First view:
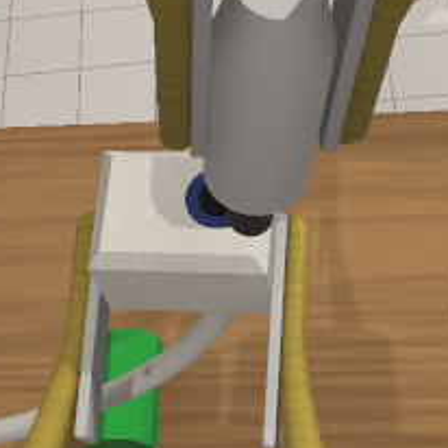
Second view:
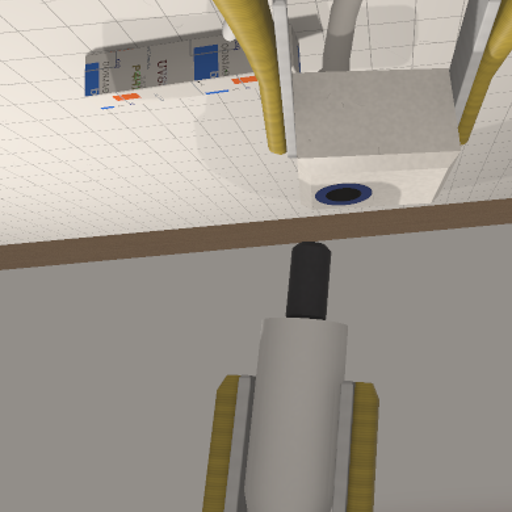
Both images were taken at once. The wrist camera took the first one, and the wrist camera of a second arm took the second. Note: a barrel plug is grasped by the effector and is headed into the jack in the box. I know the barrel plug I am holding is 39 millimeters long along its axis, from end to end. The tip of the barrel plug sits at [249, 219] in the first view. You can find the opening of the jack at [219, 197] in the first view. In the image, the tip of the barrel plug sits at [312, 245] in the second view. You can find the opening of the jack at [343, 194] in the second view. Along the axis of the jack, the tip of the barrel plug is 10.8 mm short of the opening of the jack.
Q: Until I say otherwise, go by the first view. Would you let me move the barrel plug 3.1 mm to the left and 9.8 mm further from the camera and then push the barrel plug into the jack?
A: No. Swing the barrel plug's back end 9° to the left, pivoting on its tip. Then make that move, and guide it straight in.
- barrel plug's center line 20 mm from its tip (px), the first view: [262, 120]
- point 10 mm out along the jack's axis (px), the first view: [209, 158]
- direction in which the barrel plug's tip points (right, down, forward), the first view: [-0.05, 0.39, 0.92]
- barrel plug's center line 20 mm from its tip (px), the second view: [299, 392]
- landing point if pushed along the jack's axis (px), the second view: [307, 174]
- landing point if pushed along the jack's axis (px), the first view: [256, 258]
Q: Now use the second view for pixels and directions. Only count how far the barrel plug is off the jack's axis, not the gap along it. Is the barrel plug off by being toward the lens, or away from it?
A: Toward the lens, 8.9 mm.
